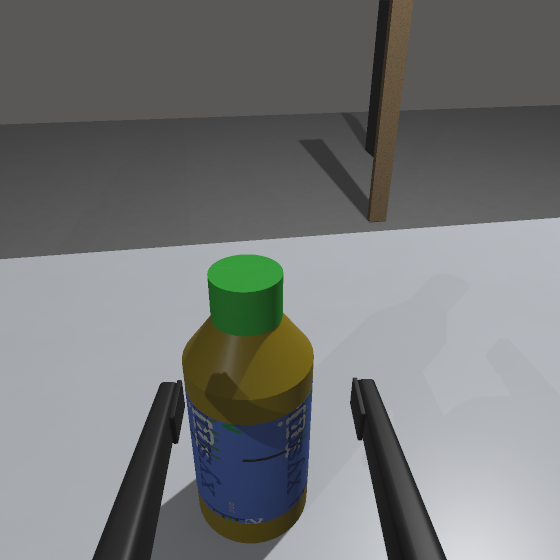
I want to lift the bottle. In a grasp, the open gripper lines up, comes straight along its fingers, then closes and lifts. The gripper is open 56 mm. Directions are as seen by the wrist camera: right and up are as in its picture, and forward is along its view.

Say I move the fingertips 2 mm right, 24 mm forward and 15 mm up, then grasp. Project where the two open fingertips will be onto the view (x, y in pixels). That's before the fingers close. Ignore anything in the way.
[201, 338] and [347, 336]

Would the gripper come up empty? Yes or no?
Yes
